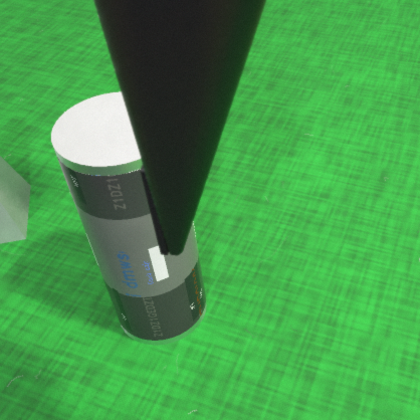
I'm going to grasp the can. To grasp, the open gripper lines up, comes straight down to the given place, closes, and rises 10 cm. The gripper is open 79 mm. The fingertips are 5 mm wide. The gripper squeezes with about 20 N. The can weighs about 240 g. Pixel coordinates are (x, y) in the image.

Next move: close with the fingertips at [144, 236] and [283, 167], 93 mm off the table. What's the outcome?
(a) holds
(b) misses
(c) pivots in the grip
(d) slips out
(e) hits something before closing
e
